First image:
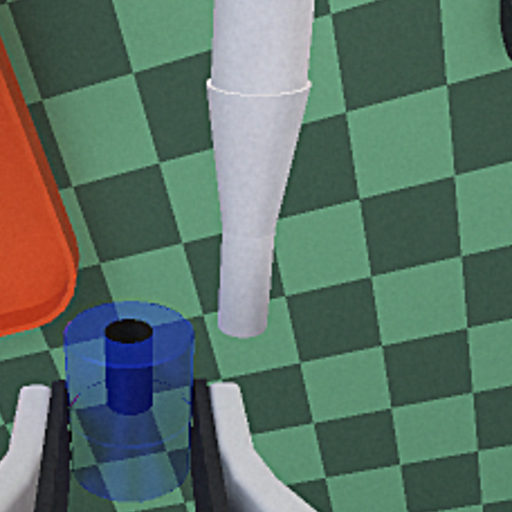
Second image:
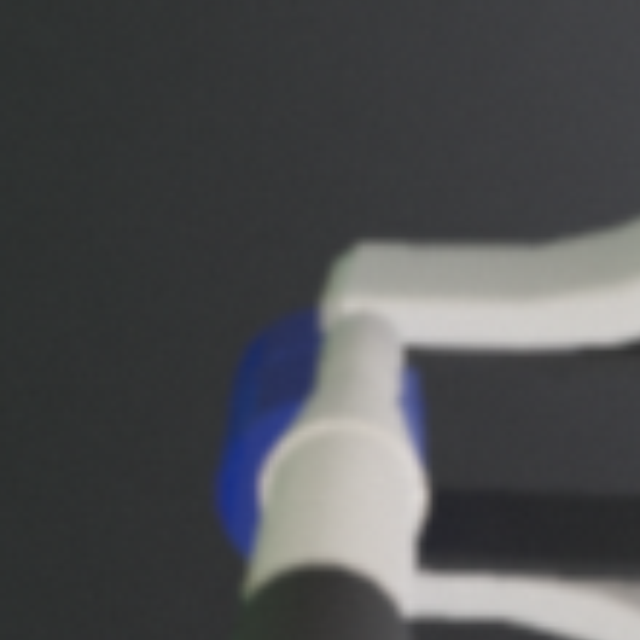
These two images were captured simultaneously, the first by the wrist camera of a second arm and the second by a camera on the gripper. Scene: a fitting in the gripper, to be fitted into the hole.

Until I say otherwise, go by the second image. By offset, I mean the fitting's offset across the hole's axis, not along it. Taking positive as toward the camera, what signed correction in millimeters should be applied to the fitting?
-15.2 mm
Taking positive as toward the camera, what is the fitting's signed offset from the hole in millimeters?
+15.2 mm
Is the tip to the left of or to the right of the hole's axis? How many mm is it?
3.1 mm right
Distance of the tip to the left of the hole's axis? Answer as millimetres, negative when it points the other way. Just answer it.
-3.1
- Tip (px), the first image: [242, 326]
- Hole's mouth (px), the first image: [128, 330]
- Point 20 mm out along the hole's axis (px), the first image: [126, 191]
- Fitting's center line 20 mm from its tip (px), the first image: [252, 178]
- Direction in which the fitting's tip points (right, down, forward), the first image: [0.02, 0.84, 0.55]
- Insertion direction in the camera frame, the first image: [0.03, 0.81, 0.58]
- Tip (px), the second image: [363, 345]
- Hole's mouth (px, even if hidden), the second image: [319, 496]
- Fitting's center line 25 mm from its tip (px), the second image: [346, 463]
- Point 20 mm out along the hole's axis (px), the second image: [312, 598]
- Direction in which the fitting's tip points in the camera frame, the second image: [0.12, -0.48, 0.87]
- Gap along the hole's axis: 2.5 mm
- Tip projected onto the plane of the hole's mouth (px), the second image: [363, 334]
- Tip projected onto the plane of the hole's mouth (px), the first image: [240, 342]
